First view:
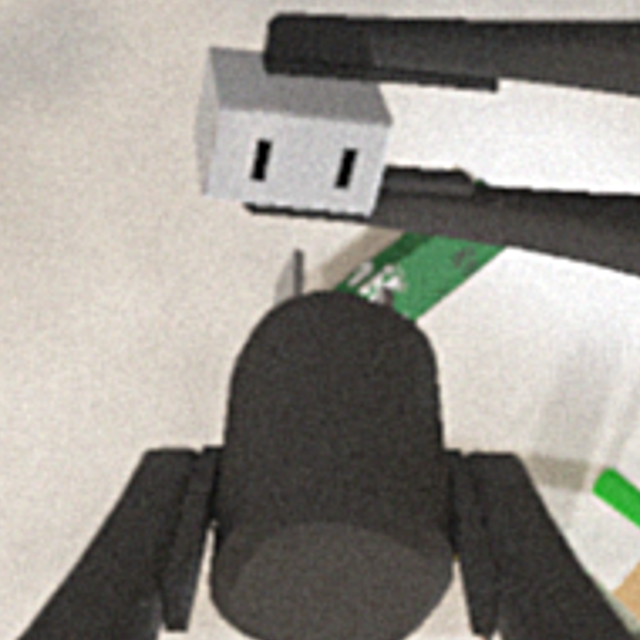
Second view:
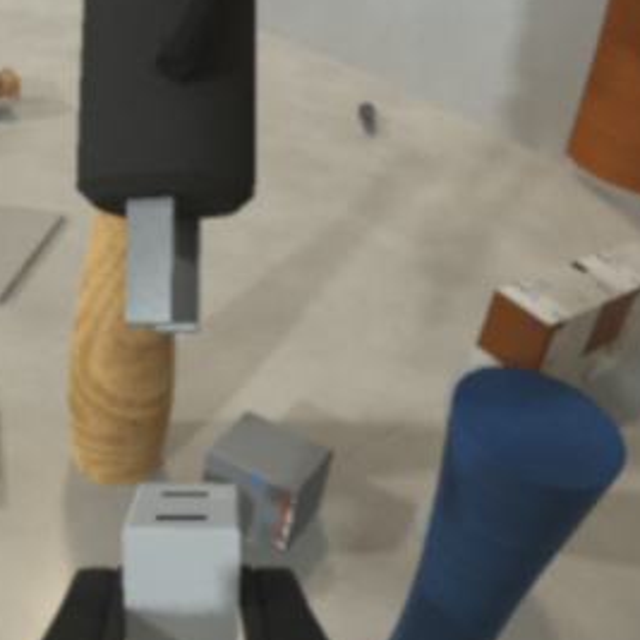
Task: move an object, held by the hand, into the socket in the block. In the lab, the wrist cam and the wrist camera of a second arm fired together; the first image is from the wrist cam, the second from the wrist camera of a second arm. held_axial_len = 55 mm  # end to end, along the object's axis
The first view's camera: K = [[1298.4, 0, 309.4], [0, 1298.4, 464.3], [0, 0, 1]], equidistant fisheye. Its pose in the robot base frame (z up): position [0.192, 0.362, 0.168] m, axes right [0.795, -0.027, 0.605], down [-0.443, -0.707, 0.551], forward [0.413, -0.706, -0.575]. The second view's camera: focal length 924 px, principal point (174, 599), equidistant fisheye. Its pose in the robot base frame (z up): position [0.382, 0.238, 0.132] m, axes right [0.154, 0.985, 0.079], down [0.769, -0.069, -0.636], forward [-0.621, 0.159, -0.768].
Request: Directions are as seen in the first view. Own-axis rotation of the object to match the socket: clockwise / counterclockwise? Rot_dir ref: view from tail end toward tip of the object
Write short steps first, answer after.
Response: Across its tip, its midline runs from (284, 264) to (381, 304)
Matched to the socket, that would run from (280, 274) to (386, 293)
So it's rolled about 14° clockwise
Answer: counterclockwise

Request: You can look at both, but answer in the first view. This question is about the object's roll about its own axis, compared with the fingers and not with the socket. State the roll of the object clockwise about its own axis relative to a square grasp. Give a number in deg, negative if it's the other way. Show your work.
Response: Across its tip, its midline runs from (284, 264) to (381, 304)
Square in the fingers, that would run from (279, 283) to (387, 285)
So it's rolled about 26° clockwise
Answer: +26

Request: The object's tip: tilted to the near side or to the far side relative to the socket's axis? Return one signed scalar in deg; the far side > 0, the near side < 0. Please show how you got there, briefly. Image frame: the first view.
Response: If it were straight, the object would be seen about 38° from end-on
It's seen about 34° from end-on
Its tail end leans 38 - 34 = 4° to the near side, so its tip points to the far side
Answer: +4

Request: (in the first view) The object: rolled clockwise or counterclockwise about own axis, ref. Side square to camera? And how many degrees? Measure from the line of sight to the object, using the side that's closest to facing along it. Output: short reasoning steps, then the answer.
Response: Across its tip, its midline runs from (284, 264) to (381, 304)
Square to the camera, that would run from (279, 283) to (387, 285)
So it's rolled about 26° clockwise
Answer: clockwise, 26°

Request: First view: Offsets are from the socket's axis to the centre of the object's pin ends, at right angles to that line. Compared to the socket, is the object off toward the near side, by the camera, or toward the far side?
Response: Toward the far side, 2.7 mm.

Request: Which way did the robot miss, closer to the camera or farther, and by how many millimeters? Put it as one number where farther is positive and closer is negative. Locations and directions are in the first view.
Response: +2.7 mm

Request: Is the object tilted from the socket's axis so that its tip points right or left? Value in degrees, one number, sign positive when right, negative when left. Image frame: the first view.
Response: +8

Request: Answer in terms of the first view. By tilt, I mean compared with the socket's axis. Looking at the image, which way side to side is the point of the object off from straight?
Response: Right
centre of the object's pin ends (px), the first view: (333, 284)
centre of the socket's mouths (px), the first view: (304, 164)
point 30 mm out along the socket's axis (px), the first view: (335, 286)
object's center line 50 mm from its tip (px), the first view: (330, 560)
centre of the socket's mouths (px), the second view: (183, 505)
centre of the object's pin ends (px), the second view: (163, 329)
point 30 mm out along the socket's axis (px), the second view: (182, 301)
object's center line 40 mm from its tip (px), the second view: (169, 62)
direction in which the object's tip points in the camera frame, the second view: [-0.02, 0.98, 0.21]
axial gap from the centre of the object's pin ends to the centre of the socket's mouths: 26.0 mm
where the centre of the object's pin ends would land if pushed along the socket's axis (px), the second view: (165, 507)
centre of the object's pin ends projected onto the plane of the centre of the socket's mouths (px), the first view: (307, 179)

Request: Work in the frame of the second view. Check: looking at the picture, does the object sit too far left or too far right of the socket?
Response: Too far left

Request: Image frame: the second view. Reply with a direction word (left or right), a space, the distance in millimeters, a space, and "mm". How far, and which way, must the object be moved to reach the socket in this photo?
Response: right 2.6 mm

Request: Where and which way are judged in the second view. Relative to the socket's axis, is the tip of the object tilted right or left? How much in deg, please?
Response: left, 1°
